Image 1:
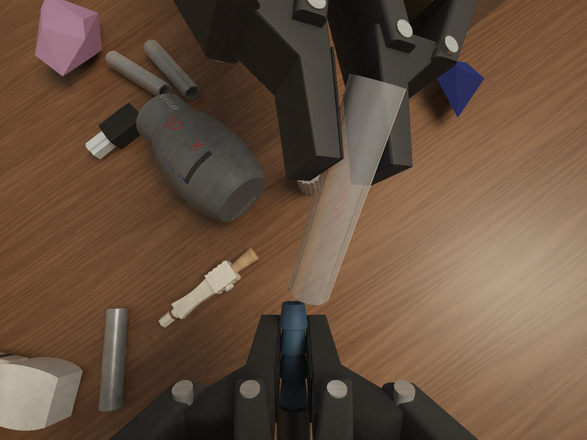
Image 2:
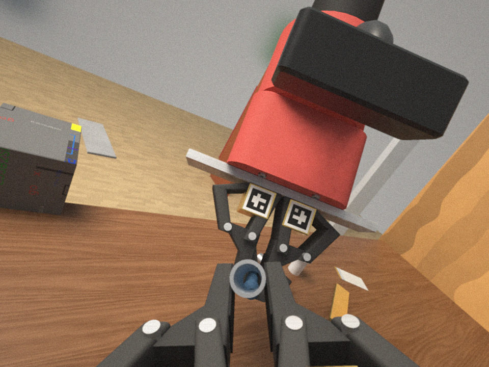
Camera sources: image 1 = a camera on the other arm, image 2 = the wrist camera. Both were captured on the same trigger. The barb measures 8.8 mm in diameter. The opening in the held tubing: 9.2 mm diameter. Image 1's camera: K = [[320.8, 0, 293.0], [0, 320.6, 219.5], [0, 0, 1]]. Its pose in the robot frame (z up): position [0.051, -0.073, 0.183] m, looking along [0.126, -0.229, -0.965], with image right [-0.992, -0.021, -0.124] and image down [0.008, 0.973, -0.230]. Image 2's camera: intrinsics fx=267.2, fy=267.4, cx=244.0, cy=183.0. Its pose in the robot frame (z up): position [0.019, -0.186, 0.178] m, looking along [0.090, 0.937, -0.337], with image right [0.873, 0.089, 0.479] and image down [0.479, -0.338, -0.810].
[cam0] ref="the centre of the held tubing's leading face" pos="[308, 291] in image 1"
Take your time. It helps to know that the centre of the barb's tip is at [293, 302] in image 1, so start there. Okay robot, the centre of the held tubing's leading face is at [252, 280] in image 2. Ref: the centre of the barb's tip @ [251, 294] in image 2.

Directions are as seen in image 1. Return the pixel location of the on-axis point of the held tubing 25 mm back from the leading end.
[335, 209]

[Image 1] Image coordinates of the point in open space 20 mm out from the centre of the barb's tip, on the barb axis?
[293, 237]

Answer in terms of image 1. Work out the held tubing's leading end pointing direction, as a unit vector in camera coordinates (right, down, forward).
[-0.24, 0.88, 0.42]

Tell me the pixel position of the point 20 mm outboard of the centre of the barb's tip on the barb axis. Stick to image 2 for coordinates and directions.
[251, 320]

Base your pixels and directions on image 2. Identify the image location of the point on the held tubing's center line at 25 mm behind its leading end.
[250, 279]

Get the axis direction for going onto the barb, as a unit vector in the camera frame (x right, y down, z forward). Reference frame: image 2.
[0.01, -0.20, 0.98]

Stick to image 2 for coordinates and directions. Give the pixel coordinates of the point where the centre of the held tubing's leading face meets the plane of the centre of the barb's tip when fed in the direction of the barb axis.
[251, 274]

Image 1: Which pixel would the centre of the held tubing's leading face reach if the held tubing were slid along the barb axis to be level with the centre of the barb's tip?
[308, 310]

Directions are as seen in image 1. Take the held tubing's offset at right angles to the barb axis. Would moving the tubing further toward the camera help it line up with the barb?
No

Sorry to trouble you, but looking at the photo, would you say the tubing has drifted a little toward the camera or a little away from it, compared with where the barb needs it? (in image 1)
toward

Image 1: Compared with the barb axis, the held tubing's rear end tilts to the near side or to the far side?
near side

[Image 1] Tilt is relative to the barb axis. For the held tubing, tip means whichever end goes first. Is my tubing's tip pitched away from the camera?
Yes.

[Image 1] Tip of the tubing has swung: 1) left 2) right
1

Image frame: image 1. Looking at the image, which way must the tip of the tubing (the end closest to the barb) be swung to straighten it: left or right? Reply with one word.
right
